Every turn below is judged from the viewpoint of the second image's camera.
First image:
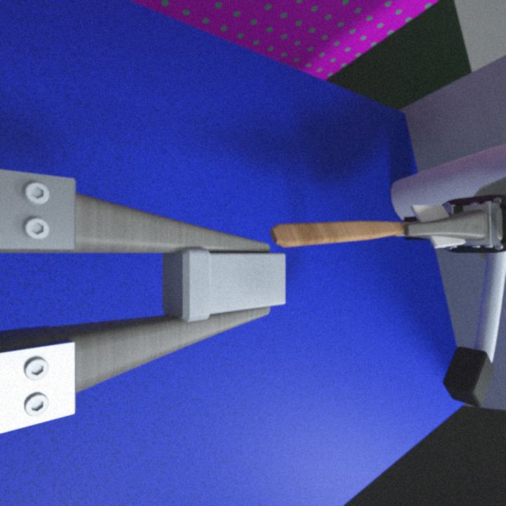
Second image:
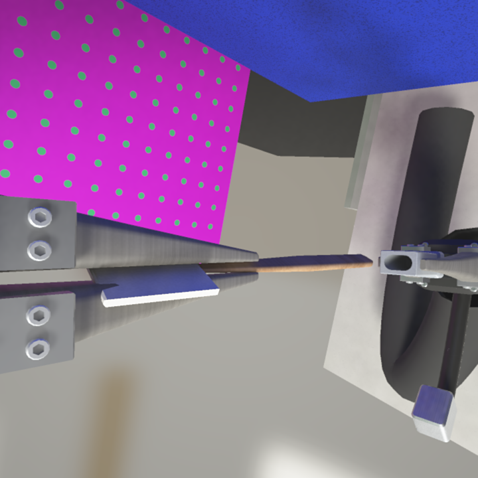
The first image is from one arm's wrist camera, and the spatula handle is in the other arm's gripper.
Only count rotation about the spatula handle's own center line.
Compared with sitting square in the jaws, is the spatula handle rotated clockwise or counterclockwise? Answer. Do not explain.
Clockwise
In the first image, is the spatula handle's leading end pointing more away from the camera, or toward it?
Toward
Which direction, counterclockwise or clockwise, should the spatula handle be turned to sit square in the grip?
Counterclockwise
